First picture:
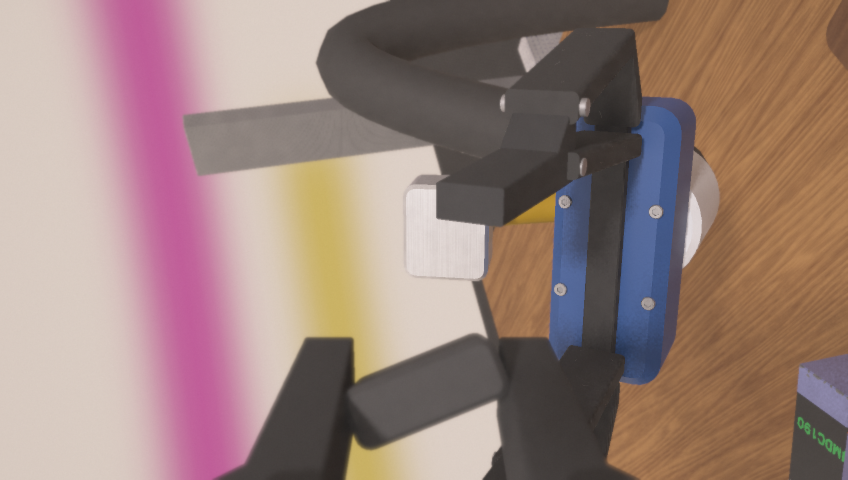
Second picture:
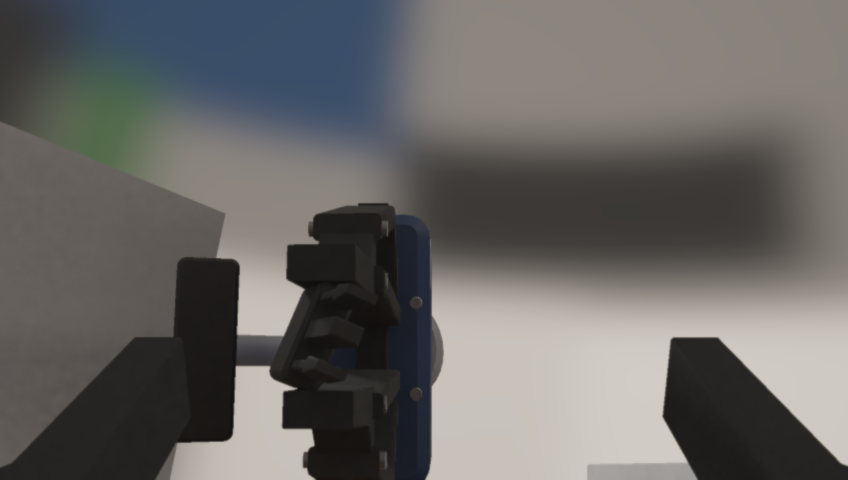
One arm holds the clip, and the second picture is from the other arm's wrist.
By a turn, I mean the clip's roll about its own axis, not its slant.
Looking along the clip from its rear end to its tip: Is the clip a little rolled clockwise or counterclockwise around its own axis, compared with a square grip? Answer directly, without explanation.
counterclockwise
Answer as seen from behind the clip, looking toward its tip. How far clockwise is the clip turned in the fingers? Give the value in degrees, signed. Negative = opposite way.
-22
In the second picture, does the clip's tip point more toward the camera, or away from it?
toward
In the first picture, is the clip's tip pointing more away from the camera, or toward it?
away
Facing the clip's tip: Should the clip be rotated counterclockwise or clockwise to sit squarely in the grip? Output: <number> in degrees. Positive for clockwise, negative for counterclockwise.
-22
